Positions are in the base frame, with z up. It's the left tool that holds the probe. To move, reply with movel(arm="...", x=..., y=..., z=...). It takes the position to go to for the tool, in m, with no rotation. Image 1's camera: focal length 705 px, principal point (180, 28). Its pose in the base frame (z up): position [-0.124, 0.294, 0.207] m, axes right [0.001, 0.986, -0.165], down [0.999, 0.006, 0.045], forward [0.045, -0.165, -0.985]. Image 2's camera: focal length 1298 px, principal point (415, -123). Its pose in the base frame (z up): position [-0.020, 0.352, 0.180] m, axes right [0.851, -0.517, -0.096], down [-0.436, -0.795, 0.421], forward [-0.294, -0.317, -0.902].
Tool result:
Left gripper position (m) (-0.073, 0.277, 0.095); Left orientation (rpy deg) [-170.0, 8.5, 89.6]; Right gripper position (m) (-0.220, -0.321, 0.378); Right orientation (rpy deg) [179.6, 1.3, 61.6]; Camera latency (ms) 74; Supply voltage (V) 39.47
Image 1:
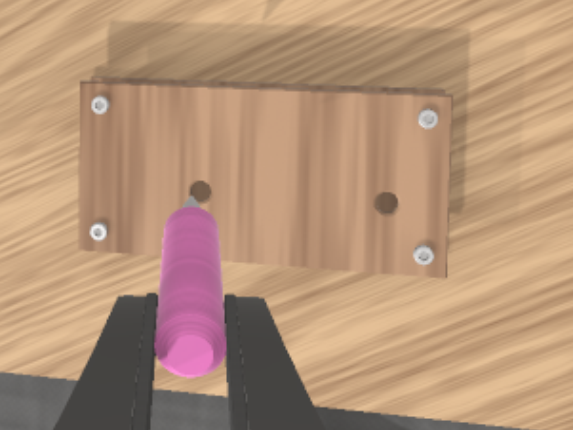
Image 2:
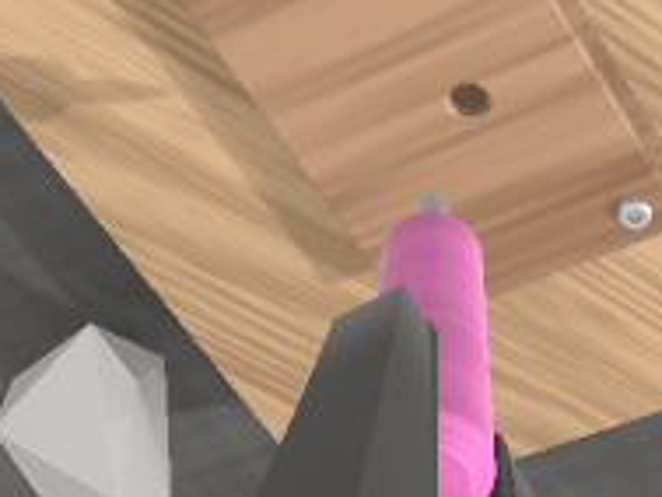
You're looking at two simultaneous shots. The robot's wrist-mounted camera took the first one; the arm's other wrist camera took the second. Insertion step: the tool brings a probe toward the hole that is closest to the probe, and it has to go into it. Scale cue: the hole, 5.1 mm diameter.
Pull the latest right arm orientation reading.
[179.6, 1.3, 61.6]

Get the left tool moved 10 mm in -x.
movel(arm="left", x=-0.083, y=0.277, z=0.095)

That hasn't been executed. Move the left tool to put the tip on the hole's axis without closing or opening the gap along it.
movel(arm="left", x=-0.069, y=0.277, z=0.095)
